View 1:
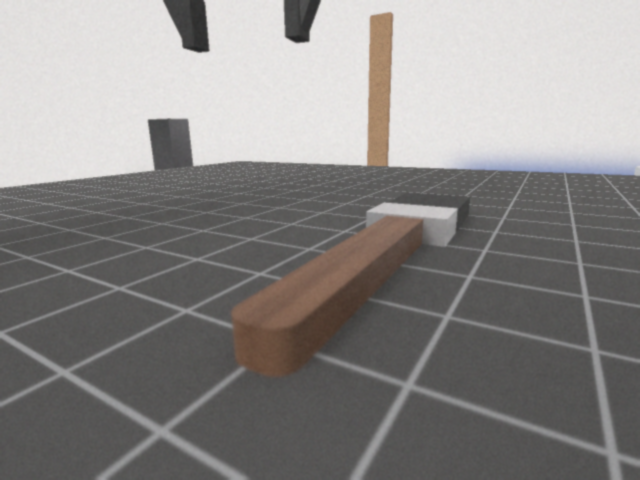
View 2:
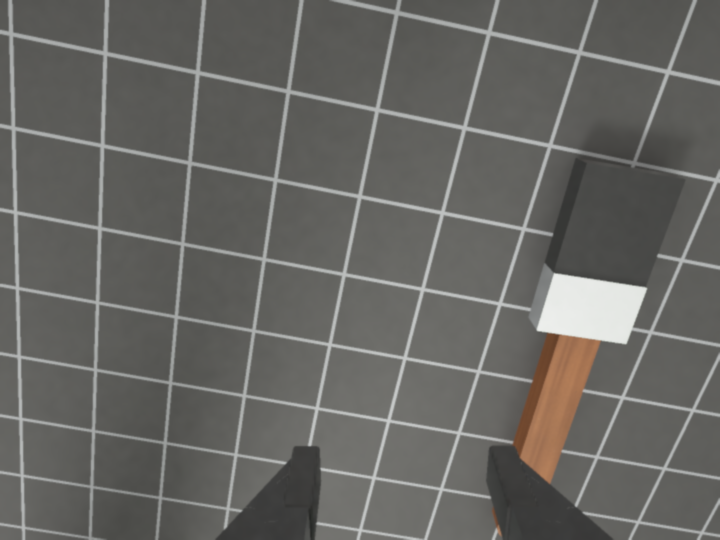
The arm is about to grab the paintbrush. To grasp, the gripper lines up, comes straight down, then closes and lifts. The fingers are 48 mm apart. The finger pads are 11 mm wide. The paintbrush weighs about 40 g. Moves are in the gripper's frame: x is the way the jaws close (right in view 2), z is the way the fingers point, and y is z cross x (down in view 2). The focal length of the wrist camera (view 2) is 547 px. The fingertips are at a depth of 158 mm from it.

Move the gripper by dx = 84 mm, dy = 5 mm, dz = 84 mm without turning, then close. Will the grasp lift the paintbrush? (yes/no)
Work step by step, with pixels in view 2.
Open fingertips: [529, 341] and [640, 340]
Their height above the table: 8 mm
Way in: clear.
The fingers overlap it by 5 mm from their tips.
Width at the pads: 30 mm
Once gripped, the pads press on it about 10° from head-on.
Weight: about 40 g
Center of mass: [572, 341], 5 mm horizontally from the middle of where it's gripped
The pads can hold that.
Answer: yes

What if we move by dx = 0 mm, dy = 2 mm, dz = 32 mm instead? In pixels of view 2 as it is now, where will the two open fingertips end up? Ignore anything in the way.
[328, 405] and [467, 405]

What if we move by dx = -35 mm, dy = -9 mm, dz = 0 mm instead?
[195, 437] and [364, 436]
